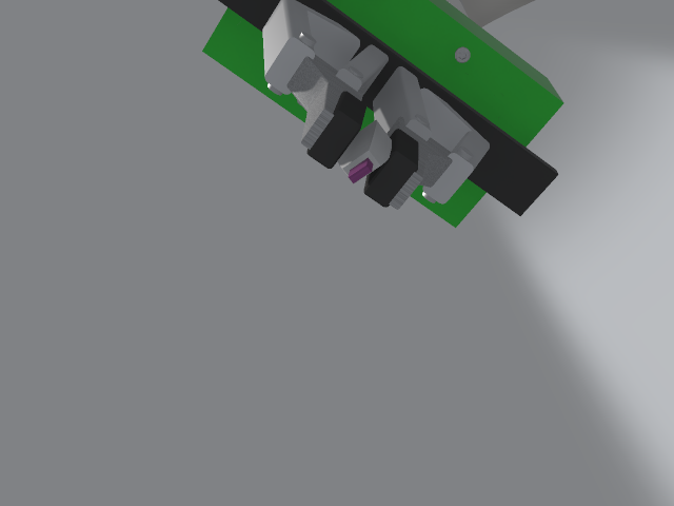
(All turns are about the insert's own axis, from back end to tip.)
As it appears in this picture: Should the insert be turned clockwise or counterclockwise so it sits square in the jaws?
Counterclockwise
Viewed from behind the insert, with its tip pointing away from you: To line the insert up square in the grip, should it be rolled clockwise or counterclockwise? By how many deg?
18° clockwise
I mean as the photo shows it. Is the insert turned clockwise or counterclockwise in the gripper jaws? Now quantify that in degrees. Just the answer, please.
18° clockwise
